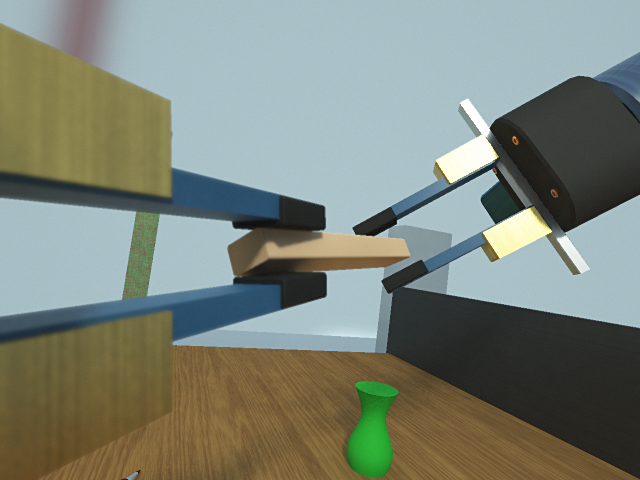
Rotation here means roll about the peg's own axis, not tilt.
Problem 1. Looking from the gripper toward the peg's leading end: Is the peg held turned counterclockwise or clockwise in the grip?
Counterclockwise
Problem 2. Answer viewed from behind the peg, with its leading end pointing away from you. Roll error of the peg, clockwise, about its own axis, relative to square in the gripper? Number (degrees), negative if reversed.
-21
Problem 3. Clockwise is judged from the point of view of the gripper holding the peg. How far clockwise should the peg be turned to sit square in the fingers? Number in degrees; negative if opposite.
21
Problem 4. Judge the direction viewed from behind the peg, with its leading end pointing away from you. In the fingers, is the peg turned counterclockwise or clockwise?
Counterclockwise
